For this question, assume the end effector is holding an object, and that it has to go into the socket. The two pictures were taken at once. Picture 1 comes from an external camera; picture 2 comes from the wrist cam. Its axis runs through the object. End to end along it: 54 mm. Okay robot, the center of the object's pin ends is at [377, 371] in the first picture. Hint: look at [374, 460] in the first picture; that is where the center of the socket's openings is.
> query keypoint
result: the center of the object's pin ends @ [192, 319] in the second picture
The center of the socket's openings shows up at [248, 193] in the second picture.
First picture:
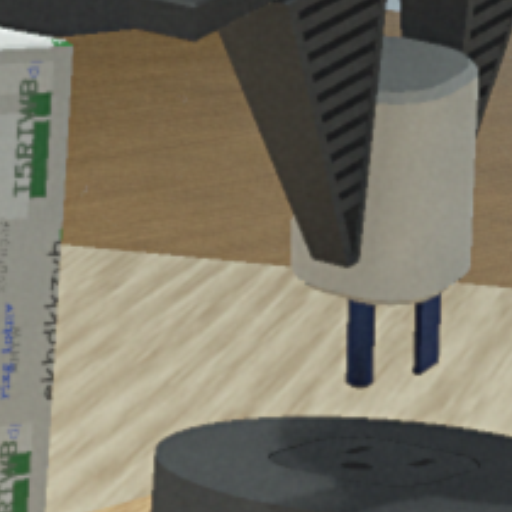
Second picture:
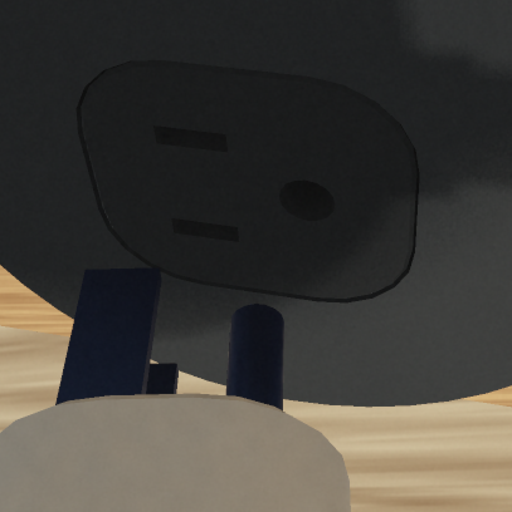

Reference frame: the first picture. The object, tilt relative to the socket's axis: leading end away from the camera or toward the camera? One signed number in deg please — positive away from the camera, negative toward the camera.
+13
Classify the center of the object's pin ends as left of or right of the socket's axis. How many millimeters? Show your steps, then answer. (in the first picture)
Leading end at [377, 371], socket at [374, 460]
Gap along the axis ≈ 14.8 mm
Pushed straight in, it lands at [370, 457]
Its miss has a component of 4.5 px left
Scale that way ≈ 5.91 px/mm
Offset = 4.5 / 5.91 = 0.8 mm
Answer: 0.8 mm left
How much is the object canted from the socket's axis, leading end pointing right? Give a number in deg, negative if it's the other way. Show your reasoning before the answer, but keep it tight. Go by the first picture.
Leading end at [377, 371]
50 mm back along its center line: [386, 89]
If it were straight, that would be at [402, 73]
The difference has a component of 15.4 px left
At about 6.13 px/mm, that's 15.4 / 6.13 = 2.5 mm
Its tail end leans asin(2.5 / 50) = 3° that way, so its leading end points right
Answer: +3
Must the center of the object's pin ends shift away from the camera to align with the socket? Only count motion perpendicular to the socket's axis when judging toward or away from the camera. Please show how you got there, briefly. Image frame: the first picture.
The first picture: leading end at [377, 371], socket at [374, 460]
The second picture: leading end at [192, 319], socket at [248, 193]
Let g be the gap along the axis, d the offset away from the first picture's camera, and s the offset to the right in the first picture
s ≈ -0.8 mm
In the first picture it looks 14.9 mm out along the axis: 0.98 g + 0.21 d = 14.9
In the second picture it looks -0.9 mm across the axis (right is positive): -0.67 d - 0.74 s = -0.9
Solving: g = 14.7 mm, d = 2.2 mm
Answer: No
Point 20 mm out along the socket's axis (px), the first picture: [384, 344]
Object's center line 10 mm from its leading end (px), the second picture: [182, 410]
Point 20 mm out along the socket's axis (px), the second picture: [188, 357]
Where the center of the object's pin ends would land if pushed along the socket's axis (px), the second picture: [235, 203]
